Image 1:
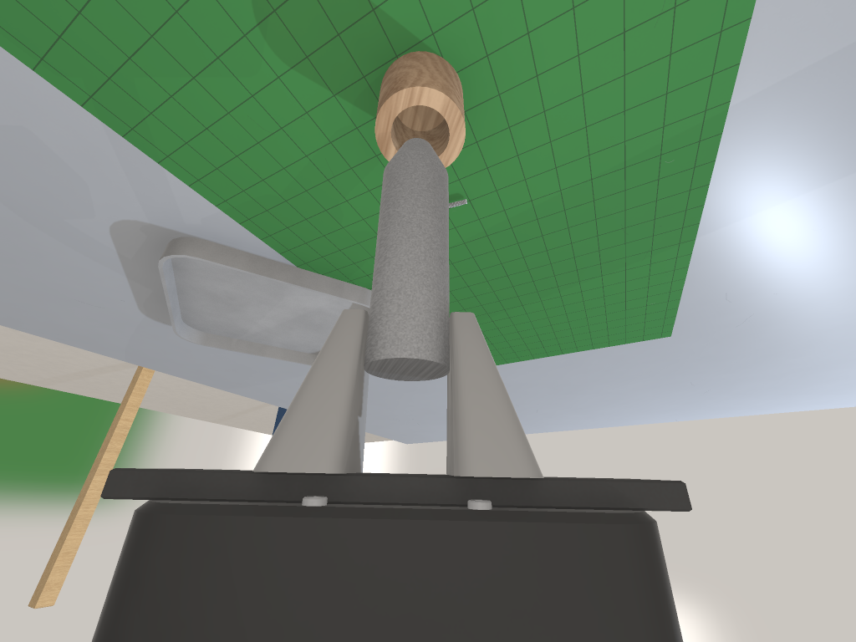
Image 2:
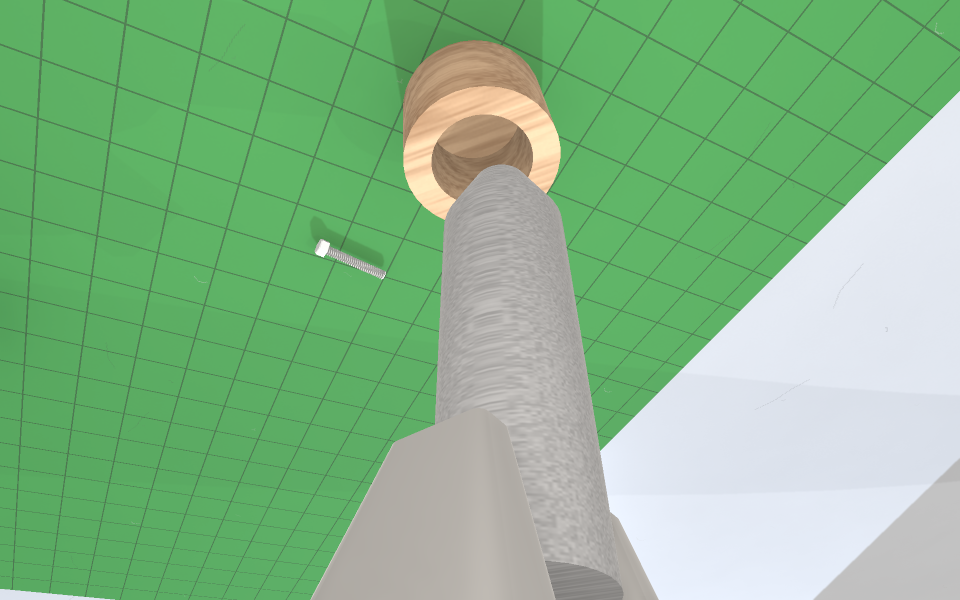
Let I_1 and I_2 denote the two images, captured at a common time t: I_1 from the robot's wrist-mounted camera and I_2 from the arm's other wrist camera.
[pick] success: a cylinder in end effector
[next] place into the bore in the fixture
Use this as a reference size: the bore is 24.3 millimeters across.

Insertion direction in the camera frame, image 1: [0.01, -0.87, 0.49]
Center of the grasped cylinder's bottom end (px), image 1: (417, 152)
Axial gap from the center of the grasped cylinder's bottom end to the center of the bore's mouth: 16.1 mm

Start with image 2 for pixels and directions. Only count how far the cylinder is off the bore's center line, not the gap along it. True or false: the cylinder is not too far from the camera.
True

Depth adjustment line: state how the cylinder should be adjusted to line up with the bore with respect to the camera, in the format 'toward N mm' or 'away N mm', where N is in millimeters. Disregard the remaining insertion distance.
away 2.2 mm
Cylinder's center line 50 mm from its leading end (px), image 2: (511, 369)
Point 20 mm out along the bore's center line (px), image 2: (491, 209)
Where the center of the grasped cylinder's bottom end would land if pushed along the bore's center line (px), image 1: (418, 127)

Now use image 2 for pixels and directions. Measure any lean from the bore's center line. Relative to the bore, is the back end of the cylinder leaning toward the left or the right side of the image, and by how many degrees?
Toward the left side, 5 degrees

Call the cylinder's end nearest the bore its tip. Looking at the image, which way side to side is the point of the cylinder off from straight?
Right
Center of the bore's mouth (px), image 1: (420, 135)
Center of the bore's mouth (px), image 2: (482, 162)
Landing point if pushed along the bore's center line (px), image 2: (492, 151)
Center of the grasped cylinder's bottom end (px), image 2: (500, 188)
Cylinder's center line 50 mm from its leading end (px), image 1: (412, 262)
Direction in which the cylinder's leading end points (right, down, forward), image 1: [0.02, -0.91, 0.41]

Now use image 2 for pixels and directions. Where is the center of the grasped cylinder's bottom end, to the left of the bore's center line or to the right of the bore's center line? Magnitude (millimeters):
Right, 2.9 mm

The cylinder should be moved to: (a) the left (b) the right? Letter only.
a
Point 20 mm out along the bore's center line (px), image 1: (419, 167)

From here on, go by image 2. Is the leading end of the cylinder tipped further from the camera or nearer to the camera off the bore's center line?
Nearer

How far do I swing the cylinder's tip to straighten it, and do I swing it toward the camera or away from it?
2°, away from the camera
